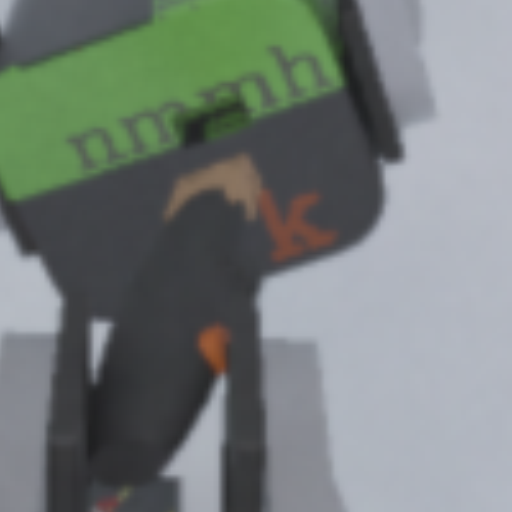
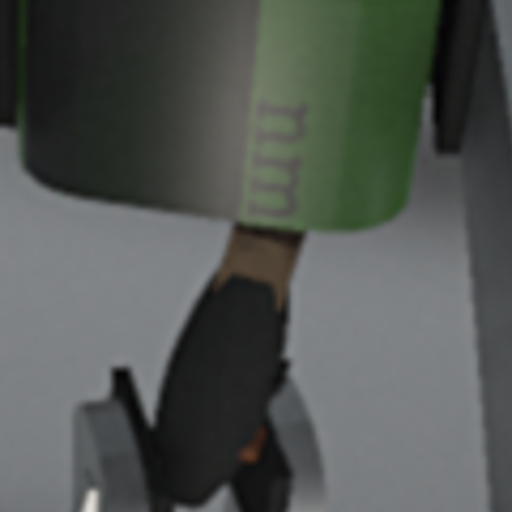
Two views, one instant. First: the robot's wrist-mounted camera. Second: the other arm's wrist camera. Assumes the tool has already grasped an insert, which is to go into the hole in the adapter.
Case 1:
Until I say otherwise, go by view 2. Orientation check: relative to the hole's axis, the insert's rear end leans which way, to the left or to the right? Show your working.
Tip at (269,230)
30 mm back along its center line: (203,429)
If it were straight, that would be at (246,438)
The difference has a component of 43.8 px to the left
At about 9.6 px/mm, that's 43.8 / 9.6 = 4.6 mm
Its rear end leans asin(4.6 / 30) = 9° that way, so its tip points to the right
So: Left
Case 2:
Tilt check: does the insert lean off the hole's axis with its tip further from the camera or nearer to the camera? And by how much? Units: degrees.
Nearer, 1 degree
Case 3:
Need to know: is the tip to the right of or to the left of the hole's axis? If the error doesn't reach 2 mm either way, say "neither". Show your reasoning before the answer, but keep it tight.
Tip at (269,230), hole at (268,149)
Gap along the axis ≈ 10.7 mm
Pushed straight in, it lands at (279,142)
Its miss has a component of 9.4 px to the right
Scale that way ≈ 10.97 px/mm
Offset = 9.4 / 10.97 = 0.9 mm
So: neither
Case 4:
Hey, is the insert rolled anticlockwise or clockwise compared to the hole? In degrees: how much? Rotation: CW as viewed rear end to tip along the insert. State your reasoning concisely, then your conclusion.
Across its tip, its midline runs from (234,219) to (304,240)
Matched to the hole, that would run from (234,221) to (305,238)
So it's rolled about 5° anticlockwise
So: Anticlockwise, 5 degrees
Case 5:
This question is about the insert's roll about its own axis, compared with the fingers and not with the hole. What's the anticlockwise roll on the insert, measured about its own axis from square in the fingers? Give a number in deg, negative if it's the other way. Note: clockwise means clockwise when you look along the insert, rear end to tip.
30
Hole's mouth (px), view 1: (211,121)
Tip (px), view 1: (221,179)
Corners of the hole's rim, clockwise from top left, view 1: (168,117), (239,91), (254,124), (183,149)
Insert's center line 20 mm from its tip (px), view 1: (181,302)
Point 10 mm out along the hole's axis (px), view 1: (208,168)
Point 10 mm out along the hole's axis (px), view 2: (260,231)
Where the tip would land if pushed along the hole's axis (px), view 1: (223,128)
